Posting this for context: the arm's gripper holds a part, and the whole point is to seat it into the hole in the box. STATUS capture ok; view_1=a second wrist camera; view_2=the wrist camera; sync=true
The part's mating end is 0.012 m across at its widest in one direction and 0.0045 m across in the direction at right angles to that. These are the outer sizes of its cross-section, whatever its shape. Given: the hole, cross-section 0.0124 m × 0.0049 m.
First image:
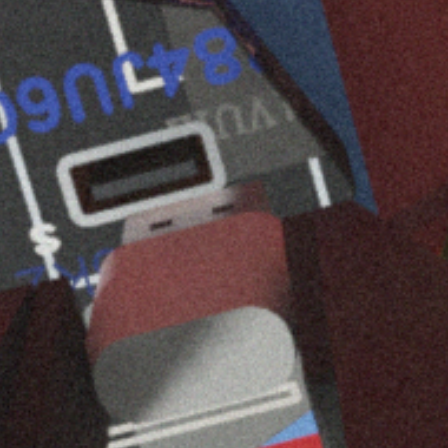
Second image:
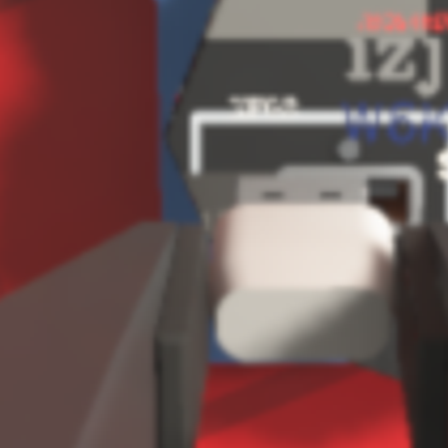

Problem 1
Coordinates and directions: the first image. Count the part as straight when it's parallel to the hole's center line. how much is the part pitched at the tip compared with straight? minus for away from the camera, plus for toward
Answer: -2°

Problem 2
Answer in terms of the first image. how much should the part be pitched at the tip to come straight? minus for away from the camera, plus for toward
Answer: +2°

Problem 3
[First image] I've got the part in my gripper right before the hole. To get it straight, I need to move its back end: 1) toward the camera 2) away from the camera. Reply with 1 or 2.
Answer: 2

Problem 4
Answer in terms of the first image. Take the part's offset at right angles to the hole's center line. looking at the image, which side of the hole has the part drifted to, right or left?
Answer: right

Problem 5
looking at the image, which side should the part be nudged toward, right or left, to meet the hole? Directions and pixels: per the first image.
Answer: left

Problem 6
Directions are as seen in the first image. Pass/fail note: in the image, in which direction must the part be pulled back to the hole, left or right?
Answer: Left

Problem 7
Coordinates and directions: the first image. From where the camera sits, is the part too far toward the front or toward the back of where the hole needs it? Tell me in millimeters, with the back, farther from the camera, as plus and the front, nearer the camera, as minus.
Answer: +1.0 mm

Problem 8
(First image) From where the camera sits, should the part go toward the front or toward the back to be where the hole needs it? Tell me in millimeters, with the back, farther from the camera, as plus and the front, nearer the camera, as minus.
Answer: -1.0 mm
